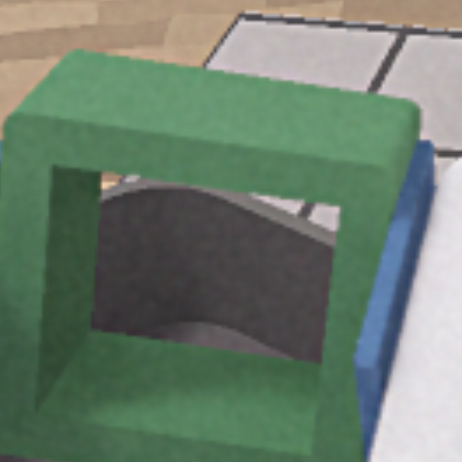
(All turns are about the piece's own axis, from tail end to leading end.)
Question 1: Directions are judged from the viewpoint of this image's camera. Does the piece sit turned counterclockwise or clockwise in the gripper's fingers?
Clockwise
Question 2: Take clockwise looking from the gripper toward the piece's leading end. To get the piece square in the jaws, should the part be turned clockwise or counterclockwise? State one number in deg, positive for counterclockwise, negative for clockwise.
9
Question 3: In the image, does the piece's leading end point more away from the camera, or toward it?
Away
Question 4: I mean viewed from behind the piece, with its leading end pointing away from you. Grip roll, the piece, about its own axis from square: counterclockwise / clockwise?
Clockwise
